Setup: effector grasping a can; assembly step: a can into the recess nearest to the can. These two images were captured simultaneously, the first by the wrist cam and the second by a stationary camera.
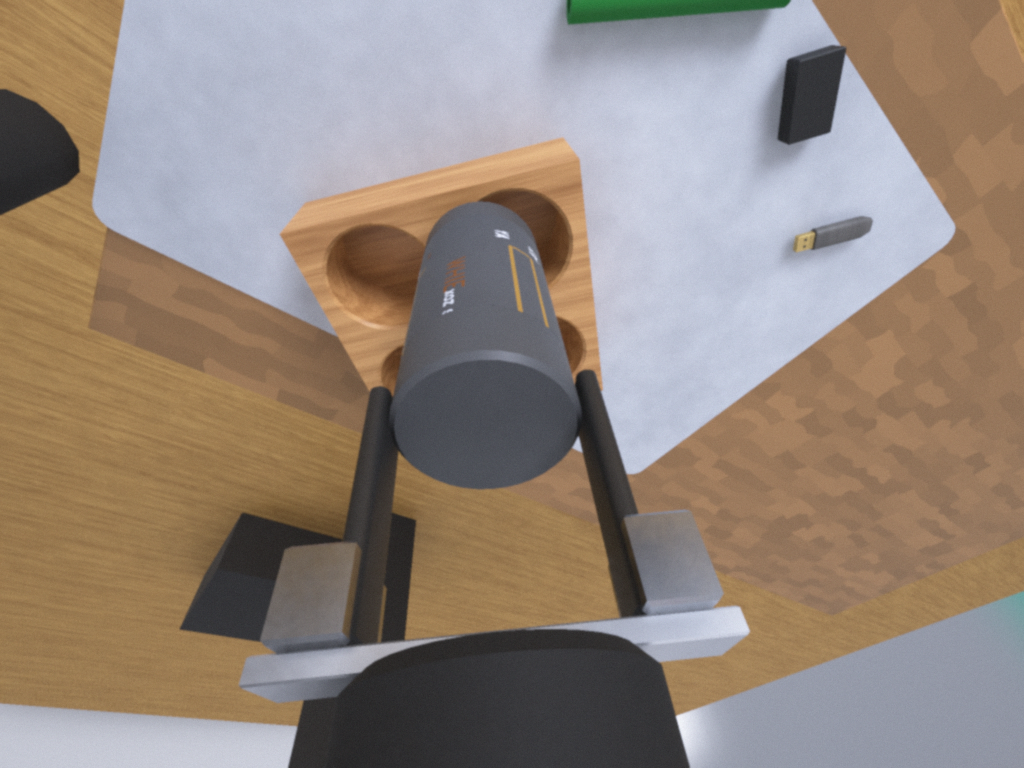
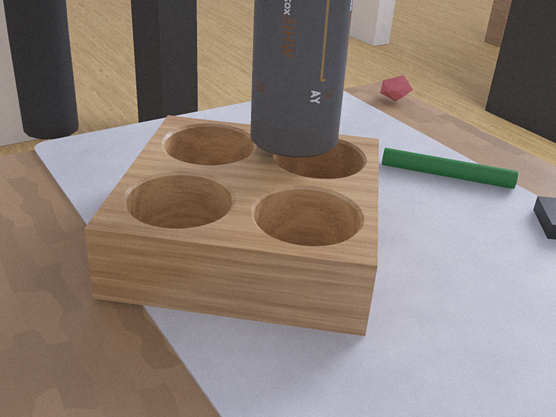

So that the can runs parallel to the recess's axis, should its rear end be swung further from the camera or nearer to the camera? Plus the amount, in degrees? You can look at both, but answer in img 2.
1° nearer
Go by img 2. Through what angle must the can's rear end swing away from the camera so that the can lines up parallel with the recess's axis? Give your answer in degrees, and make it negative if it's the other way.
-1
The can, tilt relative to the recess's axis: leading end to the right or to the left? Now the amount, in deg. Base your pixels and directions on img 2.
1° right
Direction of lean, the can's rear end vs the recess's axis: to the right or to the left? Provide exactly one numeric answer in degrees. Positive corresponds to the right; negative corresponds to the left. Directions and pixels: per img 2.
-1
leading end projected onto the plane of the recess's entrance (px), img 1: [481, 251]
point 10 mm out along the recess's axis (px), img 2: [319, 143]
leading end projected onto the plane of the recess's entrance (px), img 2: [293, 150]
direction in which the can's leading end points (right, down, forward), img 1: [-0.07, -0.63, 0.77]
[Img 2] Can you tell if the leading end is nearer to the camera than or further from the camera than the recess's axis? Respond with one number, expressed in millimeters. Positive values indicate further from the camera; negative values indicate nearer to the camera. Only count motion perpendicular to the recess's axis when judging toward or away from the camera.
5
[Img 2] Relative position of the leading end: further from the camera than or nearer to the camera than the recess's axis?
further
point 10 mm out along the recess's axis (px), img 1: [515, 257]
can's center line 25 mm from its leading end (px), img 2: [296, 107]
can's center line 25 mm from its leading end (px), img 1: [482, 277]
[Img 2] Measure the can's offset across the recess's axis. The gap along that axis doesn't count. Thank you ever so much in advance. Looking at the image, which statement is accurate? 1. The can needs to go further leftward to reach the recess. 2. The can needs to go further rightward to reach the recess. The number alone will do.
2
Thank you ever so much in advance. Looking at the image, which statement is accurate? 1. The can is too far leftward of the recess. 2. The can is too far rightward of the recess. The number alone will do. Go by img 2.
1
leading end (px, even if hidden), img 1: [481, 257]
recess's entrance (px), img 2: [318, 155]
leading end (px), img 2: [294, 139]
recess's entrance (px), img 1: [514, 250]
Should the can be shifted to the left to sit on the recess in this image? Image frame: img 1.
No
